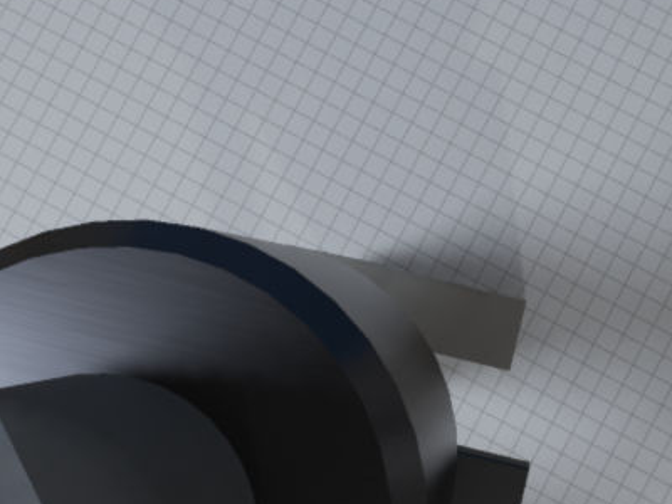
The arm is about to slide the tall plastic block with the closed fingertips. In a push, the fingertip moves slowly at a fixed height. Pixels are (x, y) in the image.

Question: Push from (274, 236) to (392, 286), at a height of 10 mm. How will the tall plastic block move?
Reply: It slides along with almost no turn.
